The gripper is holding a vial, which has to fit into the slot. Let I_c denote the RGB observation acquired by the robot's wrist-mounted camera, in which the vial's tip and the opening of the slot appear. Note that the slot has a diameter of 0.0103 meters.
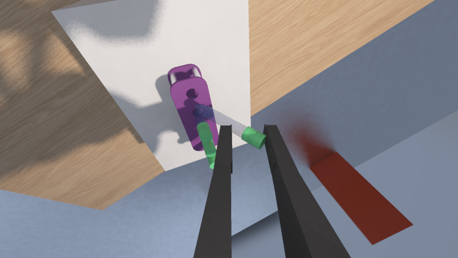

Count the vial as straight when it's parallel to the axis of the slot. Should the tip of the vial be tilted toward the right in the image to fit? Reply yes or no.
yes

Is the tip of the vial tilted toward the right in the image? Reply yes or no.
no

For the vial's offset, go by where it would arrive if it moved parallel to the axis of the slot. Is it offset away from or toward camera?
Away

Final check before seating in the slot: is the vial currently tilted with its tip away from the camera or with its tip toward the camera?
It is tilted with its tip 9° toward the camera.
